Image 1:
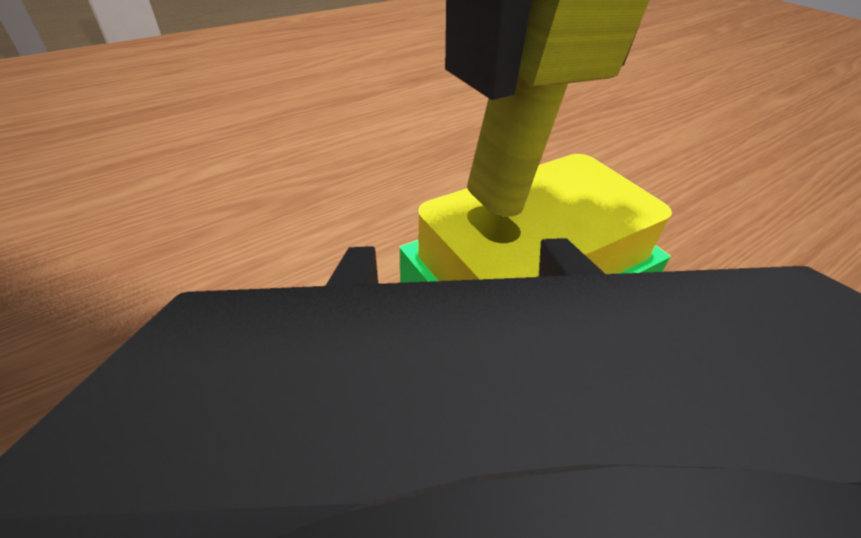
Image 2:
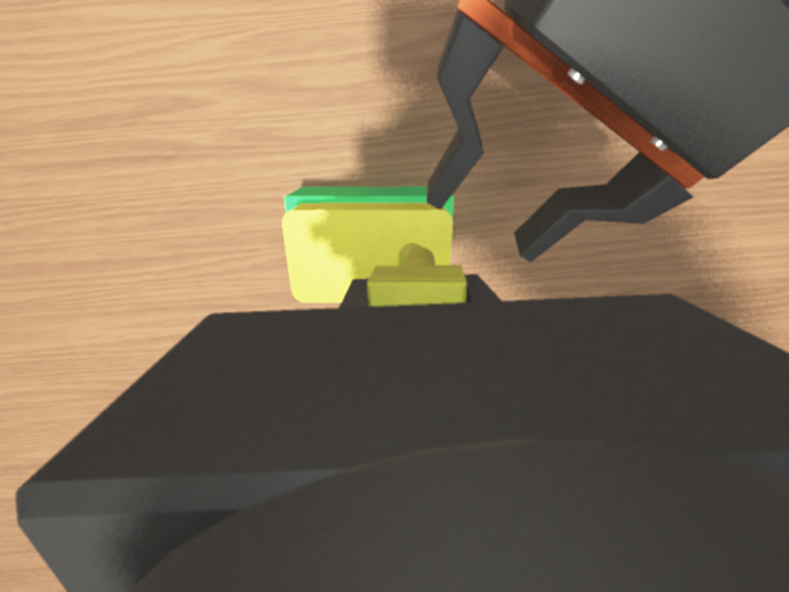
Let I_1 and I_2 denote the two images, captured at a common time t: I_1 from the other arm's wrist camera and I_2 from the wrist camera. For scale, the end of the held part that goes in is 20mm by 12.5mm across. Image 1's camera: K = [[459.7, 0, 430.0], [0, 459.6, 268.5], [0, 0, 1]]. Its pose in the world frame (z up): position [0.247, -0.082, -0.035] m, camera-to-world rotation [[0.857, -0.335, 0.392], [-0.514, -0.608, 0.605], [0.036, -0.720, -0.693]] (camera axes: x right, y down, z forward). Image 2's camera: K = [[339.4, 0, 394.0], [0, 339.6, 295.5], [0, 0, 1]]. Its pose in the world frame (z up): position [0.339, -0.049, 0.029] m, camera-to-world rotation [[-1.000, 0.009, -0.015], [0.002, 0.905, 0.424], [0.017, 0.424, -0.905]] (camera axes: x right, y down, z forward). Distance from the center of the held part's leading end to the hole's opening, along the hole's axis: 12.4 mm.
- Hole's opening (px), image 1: (493, 223)
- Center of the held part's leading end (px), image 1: (494, 197)
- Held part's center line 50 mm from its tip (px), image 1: (548, 15)
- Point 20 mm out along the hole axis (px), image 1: (502, 170)
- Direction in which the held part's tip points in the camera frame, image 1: [-0.15, 0.72, 0.67]
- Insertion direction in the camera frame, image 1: [-0.04, 0.72, 0.69]
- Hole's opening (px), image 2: (411, 263)
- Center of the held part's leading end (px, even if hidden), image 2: (420, 268)
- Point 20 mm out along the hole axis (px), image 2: (414, 278)
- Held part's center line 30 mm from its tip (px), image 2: (419, 292)
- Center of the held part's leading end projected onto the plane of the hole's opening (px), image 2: (418, 259)
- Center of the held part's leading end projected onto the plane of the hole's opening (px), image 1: (489, 230)

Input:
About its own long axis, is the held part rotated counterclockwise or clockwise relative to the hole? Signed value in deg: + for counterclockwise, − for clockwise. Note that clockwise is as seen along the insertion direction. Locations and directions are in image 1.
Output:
2.1

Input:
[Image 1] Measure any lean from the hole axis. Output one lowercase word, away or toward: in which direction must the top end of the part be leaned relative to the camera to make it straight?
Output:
toward

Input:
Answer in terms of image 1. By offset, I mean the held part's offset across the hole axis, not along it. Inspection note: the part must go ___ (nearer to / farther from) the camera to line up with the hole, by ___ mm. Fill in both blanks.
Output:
Farther from, 3.6 mm

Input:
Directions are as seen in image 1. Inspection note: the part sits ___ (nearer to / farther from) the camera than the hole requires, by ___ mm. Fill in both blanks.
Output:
Nearer to, 3.6 mm

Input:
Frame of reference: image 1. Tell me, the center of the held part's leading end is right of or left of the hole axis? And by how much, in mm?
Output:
Left, 1.1 mm

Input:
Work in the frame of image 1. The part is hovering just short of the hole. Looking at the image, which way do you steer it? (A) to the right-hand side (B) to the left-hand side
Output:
A
